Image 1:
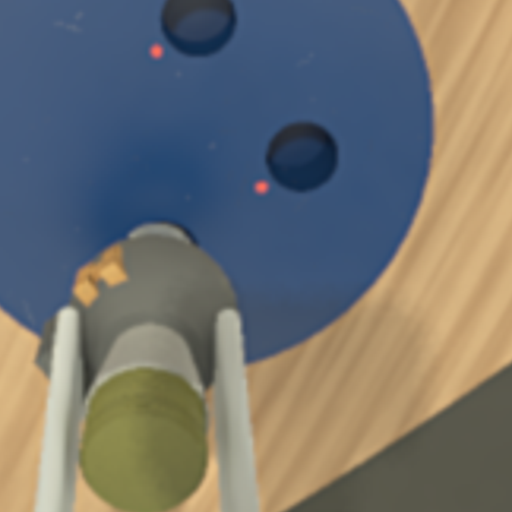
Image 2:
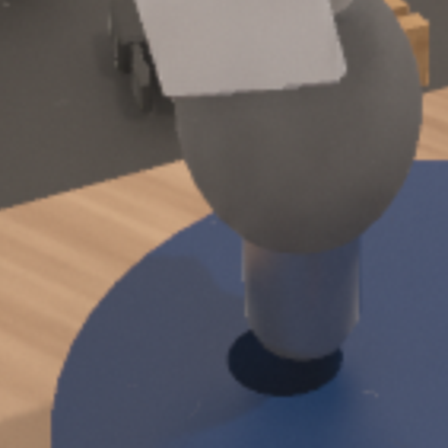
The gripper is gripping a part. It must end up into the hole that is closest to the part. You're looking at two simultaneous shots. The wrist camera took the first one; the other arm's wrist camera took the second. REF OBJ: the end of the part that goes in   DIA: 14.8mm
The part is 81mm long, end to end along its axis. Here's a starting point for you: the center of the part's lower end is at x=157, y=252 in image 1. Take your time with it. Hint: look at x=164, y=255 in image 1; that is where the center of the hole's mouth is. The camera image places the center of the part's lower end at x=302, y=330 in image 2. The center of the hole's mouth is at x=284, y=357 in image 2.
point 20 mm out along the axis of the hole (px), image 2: x=281, y=230
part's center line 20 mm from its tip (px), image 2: x=300, y=200
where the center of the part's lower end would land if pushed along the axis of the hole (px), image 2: x=303, y=353
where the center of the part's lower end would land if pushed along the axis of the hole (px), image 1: x=158, y=246
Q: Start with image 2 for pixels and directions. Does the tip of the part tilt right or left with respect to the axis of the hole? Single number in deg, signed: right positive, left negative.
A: 0
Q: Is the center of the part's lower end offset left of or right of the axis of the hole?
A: right
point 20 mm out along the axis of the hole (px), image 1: x=163, y=294
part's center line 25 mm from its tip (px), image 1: x=154, y=301
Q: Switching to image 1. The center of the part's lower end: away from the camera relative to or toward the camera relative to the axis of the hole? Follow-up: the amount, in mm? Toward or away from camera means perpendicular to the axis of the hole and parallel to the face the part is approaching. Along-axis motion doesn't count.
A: 2.2 mm toward
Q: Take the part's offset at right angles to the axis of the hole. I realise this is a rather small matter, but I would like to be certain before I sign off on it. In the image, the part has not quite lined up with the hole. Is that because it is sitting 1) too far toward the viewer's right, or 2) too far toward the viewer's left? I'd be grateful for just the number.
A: 2
